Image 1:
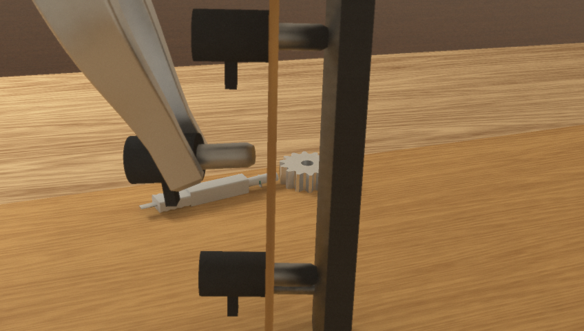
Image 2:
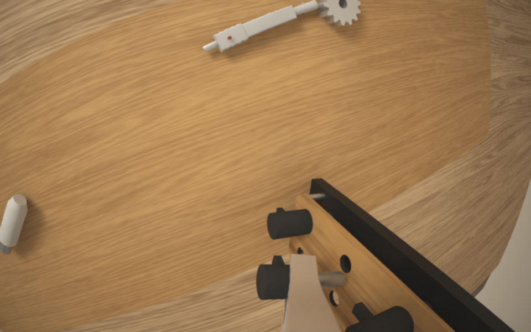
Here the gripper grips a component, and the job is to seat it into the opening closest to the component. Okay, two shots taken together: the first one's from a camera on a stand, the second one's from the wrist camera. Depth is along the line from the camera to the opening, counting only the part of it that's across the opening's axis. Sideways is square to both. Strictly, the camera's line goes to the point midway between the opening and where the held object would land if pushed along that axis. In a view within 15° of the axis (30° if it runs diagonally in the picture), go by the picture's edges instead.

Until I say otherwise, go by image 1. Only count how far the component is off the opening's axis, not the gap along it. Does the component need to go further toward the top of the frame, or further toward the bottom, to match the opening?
Further toward the bottom

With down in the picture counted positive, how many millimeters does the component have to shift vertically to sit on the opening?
3.2 mm

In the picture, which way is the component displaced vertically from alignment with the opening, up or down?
Up

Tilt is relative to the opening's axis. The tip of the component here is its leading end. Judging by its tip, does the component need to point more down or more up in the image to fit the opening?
down

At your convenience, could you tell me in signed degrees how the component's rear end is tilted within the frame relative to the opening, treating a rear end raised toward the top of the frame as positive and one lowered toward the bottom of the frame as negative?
-3°

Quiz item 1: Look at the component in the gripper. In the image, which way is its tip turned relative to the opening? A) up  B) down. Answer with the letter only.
A

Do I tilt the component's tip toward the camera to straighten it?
No.

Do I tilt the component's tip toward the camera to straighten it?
No.

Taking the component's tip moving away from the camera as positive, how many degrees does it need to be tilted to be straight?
10°

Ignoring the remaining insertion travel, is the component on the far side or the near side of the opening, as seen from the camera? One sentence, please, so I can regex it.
It is on the near side.

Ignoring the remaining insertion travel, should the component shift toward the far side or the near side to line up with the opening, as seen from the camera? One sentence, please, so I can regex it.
It should shift toward the far side.
